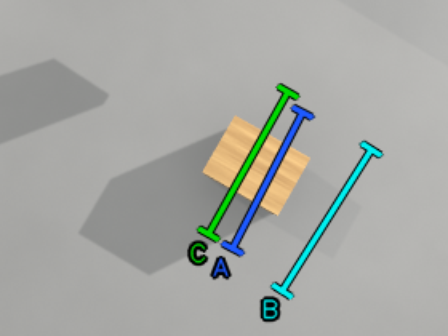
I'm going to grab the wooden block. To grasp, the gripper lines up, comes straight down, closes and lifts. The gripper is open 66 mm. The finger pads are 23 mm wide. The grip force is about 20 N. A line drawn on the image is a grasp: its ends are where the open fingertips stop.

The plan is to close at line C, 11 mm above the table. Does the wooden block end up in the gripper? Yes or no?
Yes
